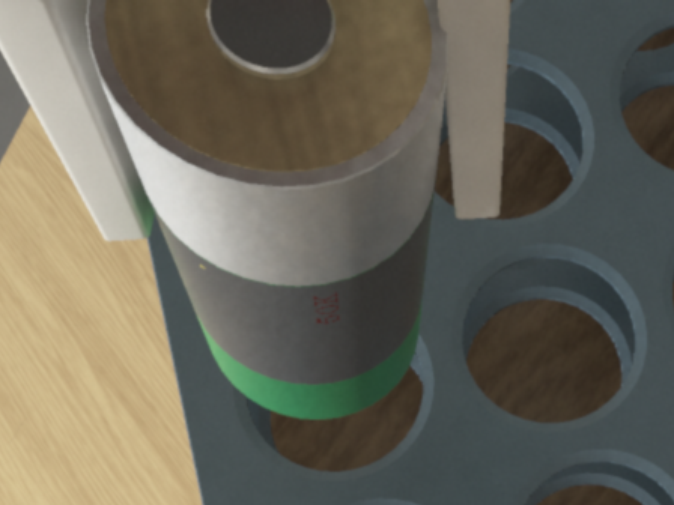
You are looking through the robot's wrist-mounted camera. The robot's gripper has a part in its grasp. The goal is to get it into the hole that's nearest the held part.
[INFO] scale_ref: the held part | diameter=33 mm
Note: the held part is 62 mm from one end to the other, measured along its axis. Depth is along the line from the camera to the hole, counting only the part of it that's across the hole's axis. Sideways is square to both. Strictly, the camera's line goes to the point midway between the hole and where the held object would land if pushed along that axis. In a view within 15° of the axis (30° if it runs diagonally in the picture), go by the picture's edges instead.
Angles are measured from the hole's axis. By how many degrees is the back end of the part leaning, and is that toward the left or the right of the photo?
8°, toward the right.

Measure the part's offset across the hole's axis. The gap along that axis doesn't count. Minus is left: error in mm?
1.8 mm

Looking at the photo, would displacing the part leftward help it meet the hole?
Yes

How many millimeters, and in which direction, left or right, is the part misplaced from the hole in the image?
1.8 mm, right
